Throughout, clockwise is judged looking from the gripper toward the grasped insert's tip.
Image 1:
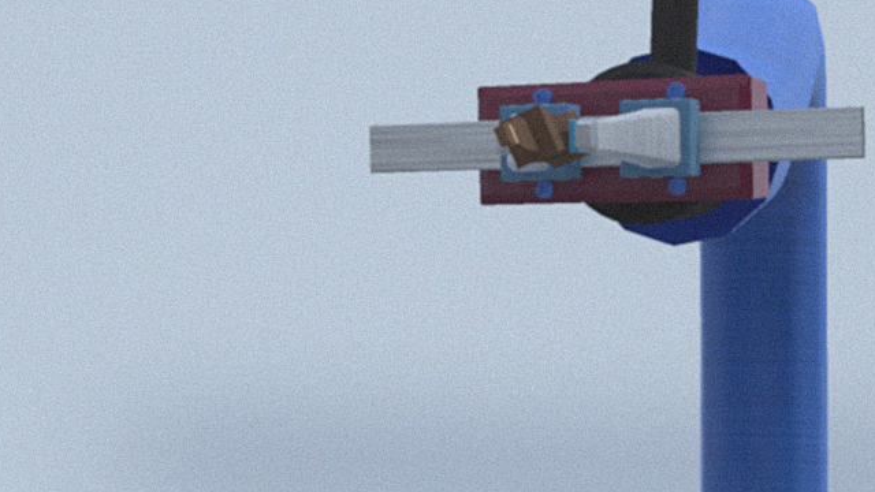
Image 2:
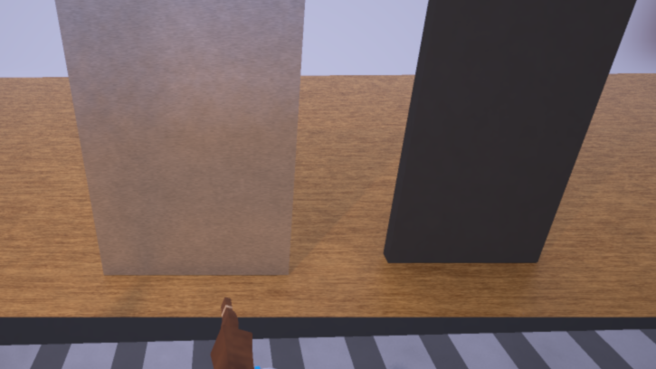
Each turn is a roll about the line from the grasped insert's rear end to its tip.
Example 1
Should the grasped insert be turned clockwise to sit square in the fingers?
No
